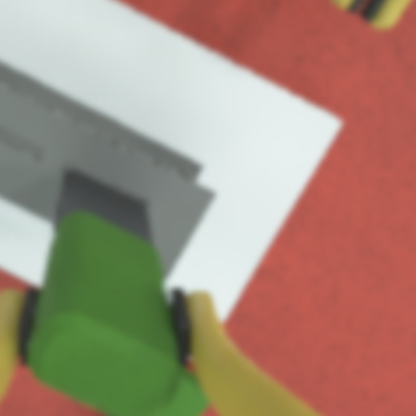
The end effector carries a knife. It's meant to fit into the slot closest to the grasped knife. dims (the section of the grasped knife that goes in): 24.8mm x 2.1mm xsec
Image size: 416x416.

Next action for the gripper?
It's lined up and straight, so slide it straight in.
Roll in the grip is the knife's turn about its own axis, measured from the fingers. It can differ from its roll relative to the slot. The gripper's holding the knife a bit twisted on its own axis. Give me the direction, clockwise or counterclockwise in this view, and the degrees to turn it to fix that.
Counterclockwise, 27°
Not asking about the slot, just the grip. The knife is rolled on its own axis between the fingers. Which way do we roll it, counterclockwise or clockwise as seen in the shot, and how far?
Counterclockwise, 27°
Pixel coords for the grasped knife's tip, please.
(105, 185)
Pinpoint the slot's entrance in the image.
(105, 186)
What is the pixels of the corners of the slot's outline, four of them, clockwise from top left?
(66, 159), (150, 201), (144, 213), (59, 170)
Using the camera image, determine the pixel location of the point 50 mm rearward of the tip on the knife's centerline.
(105, 246)
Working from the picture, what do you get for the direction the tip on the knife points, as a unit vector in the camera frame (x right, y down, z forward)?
[0.00, -0.25, 0.97]
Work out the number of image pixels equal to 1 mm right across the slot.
3.6
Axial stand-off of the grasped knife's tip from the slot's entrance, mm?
Can't tell exactly at this size: roughly 0 to 19 mm. A closer look would settle it.
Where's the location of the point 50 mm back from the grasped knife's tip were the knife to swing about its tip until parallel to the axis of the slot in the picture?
(106, 245)
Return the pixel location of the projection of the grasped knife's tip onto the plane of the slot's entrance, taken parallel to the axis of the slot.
(105, 184)
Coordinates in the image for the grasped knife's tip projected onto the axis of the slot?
(105, 187)
